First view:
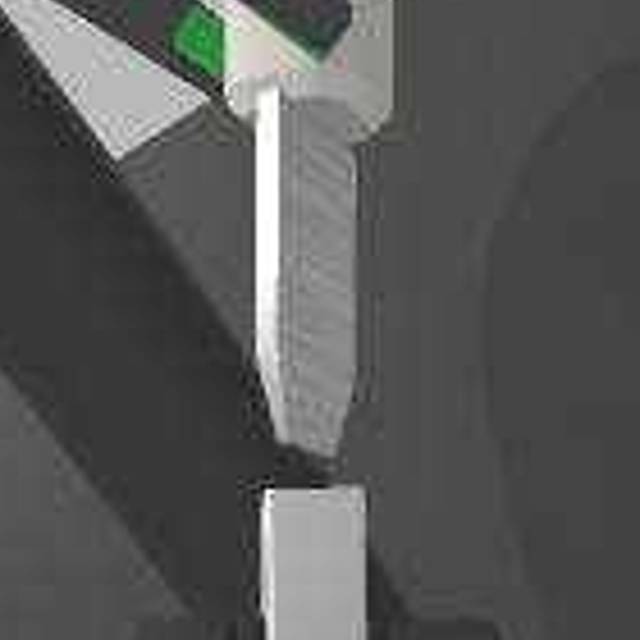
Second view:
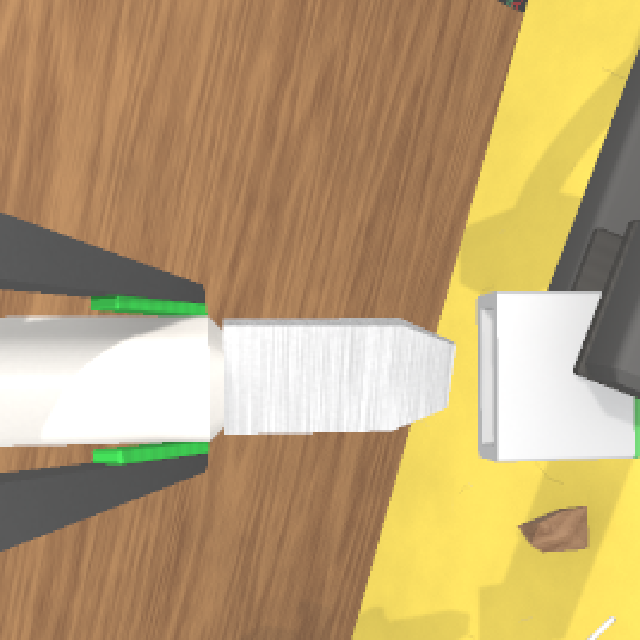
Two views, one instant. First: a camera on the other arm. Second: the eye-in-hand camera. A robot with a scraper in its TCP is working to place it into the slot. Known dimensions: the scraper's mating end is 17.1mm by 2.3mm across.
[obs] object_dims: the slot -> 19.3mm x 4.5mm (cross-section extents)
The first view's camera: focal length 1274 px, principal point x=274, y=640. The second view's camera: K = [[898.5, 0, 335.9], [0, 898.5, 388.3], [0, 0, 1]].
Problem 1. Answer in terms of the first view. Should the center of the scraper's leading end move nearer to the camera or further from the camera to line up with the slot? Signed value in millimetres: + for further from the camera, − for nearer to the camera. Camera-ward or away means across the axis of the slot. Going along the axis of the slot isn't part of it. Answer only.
0

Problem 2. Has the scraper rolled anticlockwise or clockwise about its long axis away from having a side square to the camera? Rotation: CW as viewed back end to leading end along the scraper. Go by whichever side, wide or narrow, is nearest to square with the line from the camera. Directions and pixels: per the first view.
Clockwise

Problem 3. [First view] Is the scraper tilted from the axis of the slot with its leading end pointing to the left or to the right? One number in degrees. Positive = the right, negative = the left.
-1

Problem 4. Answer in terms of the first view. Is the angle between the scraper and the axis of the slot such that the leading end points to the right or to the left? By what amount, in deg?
Left, 1°

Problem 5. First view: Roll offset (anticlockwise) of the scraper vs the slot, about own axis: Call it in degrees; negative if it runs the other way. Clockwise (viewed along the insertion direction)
-30

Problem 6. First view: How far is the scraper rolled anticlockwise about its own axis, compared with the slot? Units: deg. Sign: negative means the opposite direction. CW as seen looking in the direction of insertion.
-30

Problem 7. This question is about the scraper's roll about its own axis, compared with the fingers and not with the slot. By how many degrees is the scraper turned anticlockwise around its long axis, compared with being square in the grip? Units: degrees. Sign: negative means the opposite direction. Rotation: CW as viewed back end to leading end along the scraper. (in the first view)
-30
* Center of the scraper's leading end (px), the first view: x=306, y=449
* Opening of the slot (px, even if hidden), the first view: x=307, y=504
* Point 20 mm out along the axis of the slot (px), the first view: x=303, y=302
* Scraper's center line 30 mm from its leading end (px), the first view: x=309, y=145
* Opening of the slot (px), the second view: x=487, y=376
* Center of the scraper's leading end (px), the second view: x=450, y=375
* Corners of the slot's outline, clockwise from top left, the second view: x=481, y=310, x=491, y=308, x=492, y=445, x=482, y=442
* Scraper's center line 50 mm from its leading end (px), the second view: x=89, y=380
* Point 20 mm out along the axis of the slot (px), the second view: x=349, y=378
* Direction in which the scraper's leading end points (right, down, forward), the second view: [0.99, -0.01, 0.13]
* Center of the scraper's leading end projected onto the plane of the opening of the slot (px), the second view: x=487, y=374
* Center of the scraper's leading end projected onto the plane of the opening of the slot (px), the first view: x=307, y=504
